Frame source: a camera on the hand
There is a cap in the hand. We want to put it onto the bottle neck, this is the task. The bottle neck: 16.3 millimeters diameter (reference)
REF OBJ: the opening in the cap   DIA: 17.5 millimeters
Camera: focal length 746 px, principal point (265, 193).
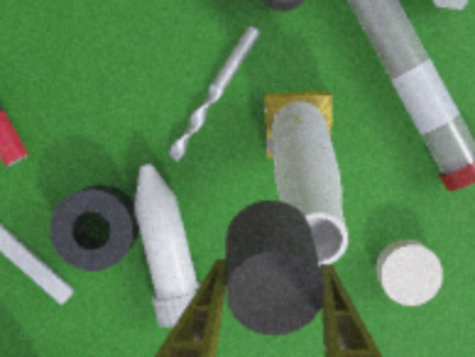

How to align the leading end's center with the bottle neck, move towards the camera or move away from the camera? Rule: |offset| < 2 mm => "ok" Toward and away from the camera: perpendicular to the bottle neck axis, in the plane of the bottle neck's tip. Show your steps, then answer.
Leading end at (268, 238), bottle neck at (318, 240)
Gap along the axis ≈ 7.4 mm
Pushed straight on, it lands at (268, 226)
Its miss has a component of 18.9 px towards the camera
Scale that way ≈ 3.3 px/mm
Offset = 18.9 / 3.3 = 5.7 mm
So: Away
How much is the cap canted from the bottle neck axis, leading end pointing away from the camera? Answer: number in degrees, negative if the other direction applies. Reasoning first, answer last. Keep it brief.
If it were straight, the cap would be seen about 27° from end-on
It's seen about 28° from end-on
Its tail end leans 28 - 27 = 1° away from the camera, so its leading end points towards the camera
So: -1
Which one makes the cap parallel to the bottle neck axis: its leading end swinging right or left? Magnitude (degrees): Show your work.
Leading end at (268, 238)
20 mm back along its center line: (273, 278)
If it were straight, that would be at (270, 277)
The difference has a component of 3.4 px right
At about 4.25 px/mm, that's 3.4 / 4.25 = 0.8 mm
Its tail end leans asin(0.8 / 20) = 2° that way, so its leading end points left
So: Right, 2°
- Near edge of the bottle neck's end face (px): (315, 213)
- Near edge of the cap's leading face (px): (264, 199)
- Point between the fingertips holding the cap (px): (273, 270)
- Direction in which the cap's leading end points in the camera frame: [-0.05, -0.41, 0.91]
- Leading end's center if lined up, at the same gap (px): (320, 253)
